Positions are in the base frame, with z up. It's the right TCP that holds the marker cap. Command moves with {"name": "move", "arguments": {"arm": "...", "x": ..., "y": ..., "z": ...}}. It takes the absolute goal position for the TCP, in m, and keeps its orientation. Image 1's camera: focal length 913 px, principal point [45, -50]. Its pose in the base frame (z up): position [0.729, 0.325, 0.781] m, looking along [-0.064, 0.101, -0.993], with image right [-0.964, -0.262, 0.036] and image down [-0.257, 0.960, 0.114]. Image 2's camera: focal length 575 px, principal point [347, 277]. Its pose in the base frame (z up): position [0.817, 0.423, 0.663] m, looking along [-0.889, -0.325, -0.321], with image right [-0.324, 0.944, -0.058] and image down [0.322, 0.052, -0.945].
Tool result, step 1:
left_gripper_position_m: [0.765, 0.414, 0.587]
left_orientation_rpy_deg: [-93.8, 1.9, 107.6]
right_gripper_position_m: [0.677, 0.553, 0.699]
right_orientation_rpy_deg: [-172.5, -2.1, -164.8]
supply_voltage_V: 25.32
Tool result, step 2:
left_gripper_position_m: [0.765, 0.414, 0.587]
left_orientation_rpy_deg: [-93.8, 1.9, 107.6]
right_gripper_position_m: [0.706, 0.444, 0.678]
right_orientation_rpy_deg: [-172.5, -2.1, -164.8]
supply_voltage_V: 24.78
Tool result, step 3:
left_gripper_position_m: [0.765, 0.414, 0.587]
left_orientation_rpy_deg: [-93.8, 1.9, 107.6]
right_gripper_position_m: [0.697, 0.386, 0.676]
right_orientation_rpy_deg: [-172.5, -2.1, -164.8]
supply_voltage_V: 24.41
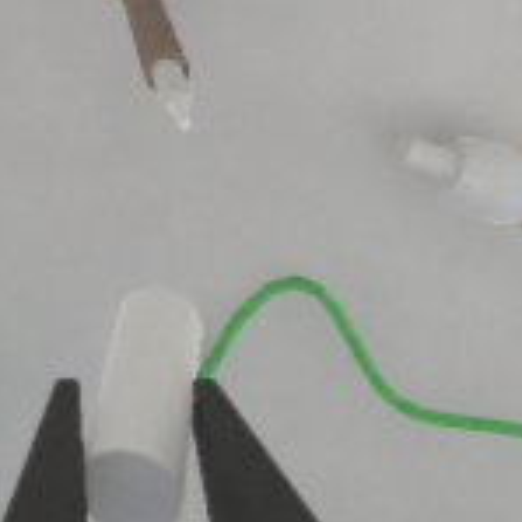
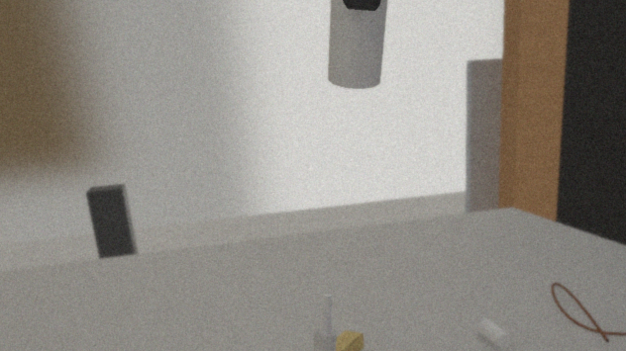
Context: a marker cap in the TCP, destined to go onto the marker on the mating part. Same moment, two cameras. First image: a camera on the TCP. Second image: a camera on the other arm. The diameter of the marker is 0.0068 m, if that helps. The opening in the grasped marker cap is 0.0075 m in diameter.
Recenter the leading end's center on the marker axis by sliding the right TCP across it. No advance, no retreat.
{"name": "move", "arguments": {"arm": "right", "x": 0.687, "y": 0.380, "z": 0.677}}

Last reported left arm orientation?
[-93.8, 1.9, 107.6]

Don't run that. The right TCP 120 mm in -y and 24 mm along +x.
{"name": "move", "arguments": {"arm": "right", "x": 0.721, "y": 0.266, "z": 0.676}}
